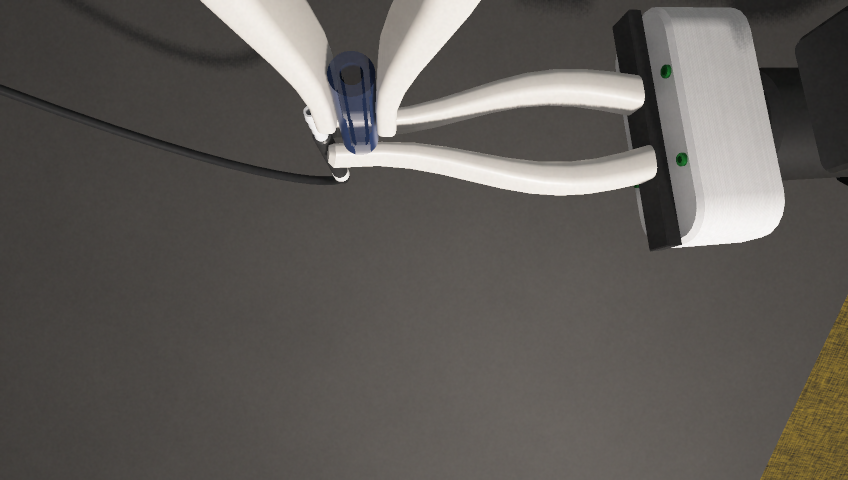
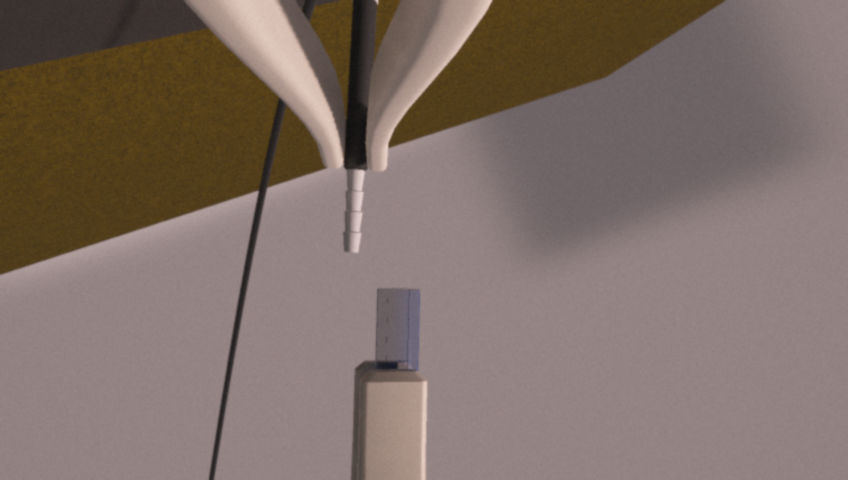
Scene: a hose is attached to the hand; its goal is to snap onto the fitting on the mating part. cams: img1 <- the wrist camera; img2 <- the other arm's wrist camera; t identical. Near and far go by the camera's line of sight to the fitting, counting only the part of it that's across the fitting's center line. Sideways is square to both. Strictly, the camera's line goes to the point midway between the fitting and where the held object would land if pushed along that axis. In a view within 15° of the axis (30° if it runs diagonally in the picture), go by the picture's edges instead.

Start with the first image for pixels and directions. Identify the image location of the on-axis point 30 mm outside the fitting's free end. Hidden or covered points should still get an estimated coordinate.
(286,67)
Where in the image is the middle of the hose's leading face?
(360,138)
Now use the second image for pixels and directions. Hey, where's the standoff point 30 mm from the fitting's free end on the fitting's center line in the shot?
(344,366)
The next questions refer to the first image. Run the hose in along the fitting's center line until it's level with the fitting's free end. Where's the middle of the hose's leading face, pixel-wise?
(363,146)
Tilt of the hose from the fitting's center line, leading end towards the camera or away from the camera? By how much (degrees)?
2.7 degrees away
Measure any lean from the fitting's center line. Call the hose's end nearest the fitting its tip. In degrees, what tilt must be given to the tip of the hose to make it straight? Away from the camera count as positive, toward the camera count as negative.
-2.7°
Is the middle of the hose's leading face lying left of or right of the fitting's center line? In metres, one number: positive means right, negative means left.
0.011
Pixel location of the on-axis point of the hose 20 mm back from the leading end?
(357,114)
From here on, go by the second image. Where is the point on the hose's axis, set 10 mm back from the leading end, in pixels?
(397,331)
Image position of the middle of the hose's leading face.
(398,288)
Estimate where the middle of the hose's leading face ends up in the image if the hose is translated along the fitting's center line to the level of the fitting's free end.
(400,256)
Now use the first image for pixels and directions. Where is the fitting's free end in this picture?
(309,111)
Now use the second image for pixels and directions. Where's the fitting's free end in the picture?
(351,251)
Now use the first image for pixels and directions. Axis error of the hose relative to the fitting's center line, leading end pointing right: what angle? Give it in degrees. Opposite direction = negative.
-2.8
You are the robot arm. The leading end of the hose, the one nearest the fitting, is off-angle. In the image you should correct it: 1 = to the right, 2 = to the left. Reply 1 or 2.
1
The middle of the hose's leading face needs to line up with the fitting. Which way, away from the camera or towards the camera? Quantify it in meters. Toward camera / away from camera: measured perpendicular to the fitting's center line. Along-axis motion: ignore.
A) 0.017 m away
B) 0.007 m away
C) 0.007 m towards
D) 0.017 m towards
A
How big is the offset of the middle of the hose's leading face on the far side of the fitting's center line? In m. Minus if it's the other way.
-0.017
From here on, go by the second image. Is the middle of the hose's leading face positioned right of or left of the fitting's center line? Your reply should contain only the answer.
right
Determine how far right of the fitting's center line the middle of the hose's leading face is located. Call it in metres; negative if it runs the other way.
0.012
